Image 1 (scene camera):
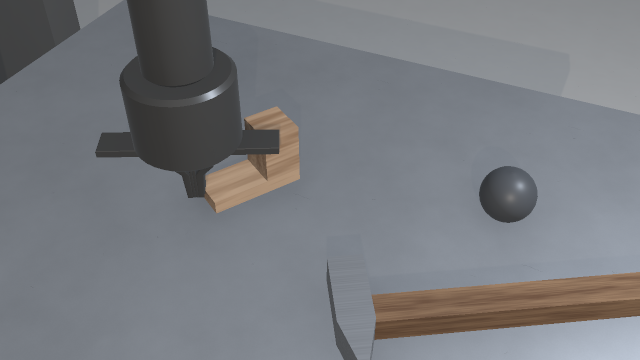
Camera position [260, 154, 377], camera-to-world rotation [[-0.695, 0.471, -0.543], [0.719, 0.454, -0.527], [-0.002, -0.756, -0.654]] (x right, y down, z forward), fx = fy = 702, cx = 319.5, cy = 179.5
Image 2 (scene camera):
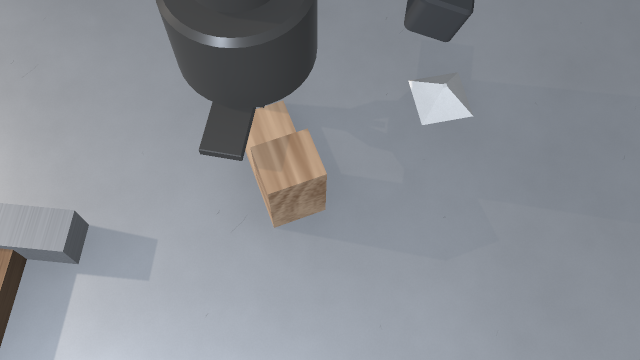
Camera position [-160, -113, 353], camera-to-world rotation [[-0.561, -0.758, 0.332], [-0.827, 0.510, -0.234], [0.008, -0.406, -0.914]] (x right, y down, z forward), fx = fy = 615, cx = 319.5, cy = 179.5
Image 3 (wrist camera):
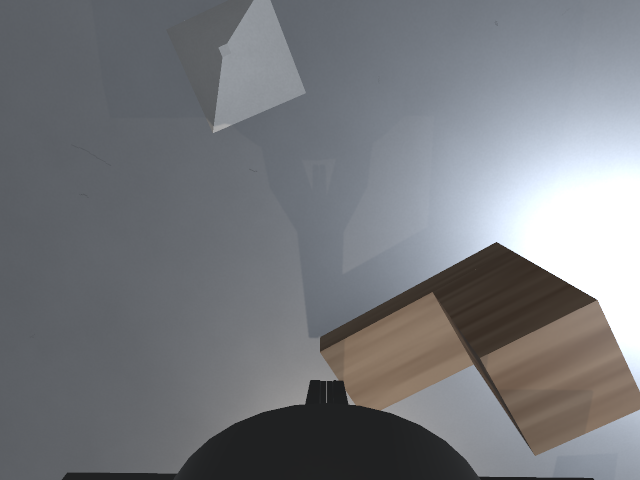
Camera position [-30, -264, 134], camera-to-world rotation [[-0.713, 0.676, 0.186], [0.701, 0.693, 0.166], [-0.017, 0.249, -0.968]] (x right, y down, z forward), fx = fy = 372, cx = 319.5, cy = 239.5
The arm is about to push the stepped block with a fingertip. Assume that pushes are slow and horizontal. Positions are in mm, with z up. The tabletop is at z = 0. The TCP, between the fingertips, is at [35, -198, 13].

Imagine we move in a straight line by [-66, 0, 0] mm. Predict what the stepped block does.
It slides, and turns clockwise by about 30° (seen from above).

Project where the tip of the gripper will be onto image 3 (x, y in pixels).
[464, 280]

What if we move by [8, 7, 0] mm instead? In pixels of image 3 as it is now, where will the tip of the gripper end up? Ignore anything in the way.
[324, 420]
